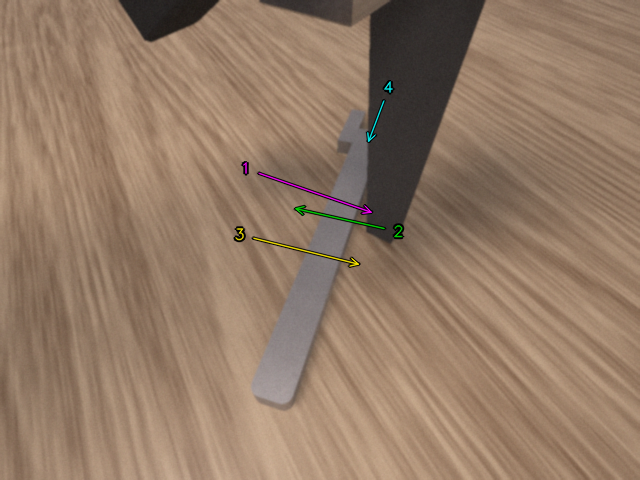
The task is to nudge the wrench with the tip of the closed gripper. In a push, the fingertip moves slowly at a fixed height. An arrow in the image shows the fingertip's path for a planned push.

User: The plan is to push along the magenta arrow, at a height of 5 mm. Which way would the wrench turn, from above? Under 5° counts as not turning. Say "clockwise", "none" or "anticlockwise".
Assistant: clockwise
